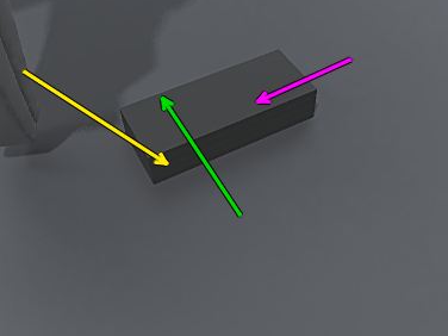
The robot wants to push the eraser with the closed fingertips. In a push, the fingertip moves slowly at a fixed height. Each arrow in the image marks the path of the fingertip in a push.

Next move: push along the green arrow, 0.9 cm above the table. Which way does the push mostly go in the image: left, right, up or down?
up

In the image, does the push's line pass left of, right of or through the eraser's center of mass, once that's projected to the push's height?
Left of it

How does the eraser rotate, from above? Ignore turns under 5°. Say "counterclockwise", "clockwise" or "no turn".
clockwise
